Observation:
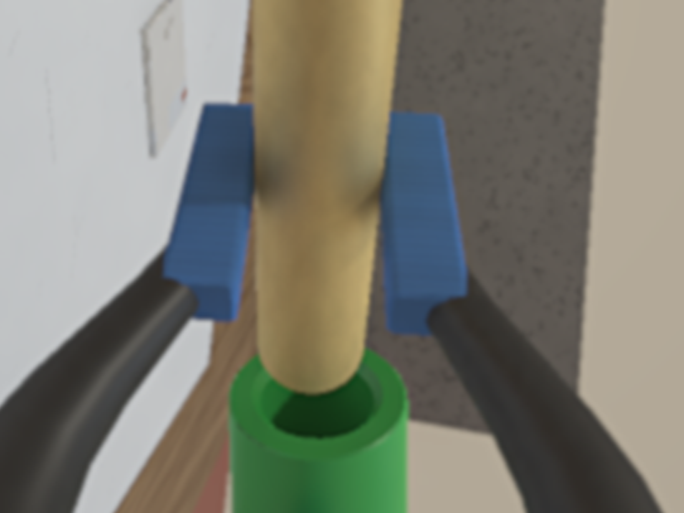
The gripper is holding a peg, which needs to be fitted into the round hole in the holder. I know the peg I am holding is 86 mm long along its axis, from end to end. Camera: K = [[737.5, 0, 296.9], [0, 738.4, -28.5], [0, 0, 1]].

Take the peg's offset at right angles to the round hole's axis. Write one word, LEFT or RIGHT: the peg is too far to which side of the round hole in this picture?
LEFT

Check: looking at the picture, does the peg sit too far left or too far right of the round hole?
Too far left

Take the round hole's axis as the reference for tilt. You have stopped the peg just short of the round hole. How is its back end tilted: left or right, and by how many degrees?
Right, 2.2°

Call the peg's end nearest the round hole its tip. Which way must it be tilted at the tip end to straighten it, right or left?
right

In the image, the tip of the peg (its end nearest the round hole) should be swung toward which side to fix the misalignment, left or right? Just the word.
right

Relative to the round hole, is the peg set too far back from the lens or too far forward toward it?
Too far forward toward the lens, 4.2 mm.

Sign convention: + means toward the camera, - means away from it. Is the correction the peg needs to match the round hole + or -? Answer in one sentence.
The correction is -.

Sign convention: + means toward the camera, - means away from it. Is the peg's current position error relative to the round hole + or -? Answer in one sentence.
The error is +.

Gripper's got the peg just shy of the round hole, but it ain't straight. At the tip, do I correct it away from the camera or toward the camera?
Toward

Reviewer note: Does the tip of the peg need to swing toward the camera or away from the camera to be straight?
The tip needs to swing 24.8° toward the camera.

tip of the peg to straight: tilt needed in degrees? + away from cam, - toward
-24.8°
